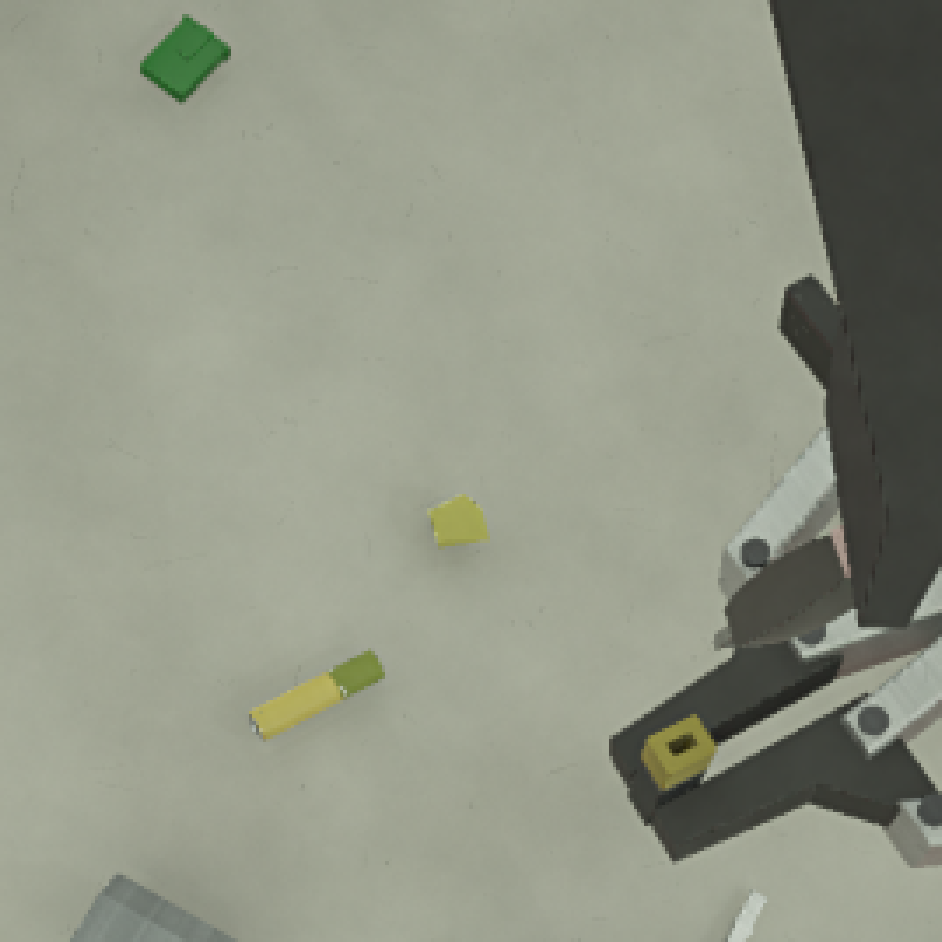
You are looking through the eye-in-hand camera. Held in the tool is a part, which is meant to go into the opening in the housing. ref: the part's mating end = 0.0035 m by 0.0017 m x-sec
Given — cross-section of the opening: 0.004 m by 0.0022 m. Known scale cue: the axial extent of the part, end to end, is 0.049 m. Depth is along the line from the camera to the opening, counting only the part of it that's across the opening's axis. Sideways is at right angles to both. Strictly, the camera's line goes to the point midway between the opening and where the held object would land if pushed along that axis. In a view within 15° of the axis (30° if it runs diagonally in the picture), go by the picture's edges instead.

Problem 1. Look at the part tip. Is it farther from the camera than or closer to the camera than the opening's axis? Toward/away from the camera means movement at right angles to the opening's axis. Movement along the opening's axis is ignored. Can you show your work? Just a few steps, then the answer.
Tip at (720, 645), opening at (682, 744)
Gap along the axis ≈ 39.8 mm
Pushed straight in, it lands at (664, 774)
Its miss has a component of 34.3 px closer to the camera
Scale that way ≈ 6.77 px/mm
Offset = 34.3 / 6.77 = 5.1 mm
Answer: closer
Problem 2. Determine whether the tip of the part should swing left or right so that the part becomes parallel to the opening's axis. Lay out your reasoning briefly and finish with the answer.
Tip at (720, 645)
20 mm back along its center line: (838, 569)
If it were straight, that would be at (760, 552)
The difference has a component of 79.1 px right
At about 10.71 px/mm, that's 79.1 / 10.71 = 7.4 mm
Its tail end leans asin(7.4 / 20) = 22° that way, so its tip points left
Answer: right
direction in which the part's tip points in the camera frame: [-0.41, 0.34, 0.85]
